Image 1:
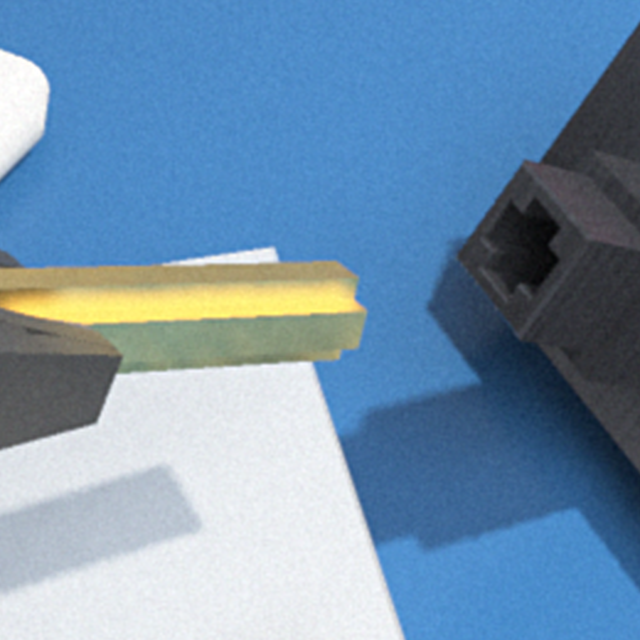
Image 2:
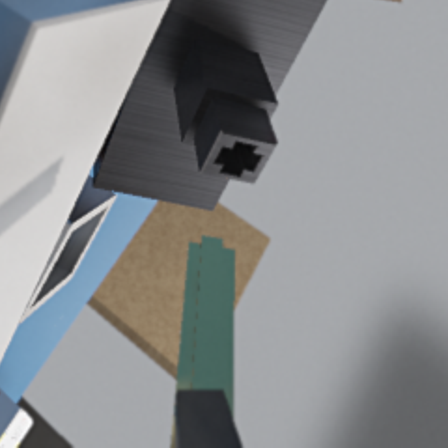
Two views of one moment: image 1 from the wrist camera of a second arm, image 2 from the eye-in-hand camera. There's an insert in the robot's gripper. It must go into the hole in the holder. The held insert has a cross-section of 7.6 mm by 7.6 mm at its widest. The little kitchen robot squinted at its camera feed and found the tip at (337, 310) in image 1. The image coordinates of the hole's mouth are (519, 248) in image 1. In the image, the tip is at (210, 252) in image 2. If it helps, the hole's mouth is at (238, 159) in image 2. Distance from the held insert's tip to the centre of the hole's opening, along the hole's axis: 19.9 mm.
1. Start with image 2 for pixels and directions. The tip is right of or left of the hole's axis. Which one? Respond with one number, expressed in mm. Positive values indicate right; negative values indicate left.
-8.5
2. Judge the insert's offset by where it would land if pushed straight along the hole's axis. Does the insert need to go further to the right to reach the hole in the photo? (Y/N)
Y
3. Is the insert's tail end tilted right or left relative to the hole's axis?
Left
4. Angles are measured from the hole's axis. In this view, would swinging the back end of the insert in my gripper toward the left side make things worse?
Yes
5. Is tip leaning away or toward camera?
away
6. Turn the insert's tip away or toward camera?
toward
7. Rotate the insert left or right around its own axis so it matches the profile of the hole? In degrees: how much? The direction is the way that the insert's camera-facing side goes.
16 deg right
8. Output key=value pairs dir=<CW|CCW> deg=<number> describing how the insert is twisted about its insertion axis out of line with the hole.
dir=CCW deg=16
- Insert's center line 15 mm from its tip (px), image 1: (186, 317)
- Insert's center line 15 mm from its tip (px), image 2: (206, 339)
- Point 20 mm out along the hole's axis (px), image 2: (262, 248)
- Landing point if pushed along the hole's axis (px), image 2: (195, 164)
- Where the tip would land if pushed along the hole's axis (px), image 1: (491, 336)
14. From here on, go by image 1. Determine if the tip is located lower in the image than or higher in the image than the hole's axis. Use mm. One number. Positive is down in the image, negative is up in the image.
8.5
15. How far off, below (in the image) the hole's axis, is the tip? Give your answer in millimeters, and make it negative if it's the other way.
8.5
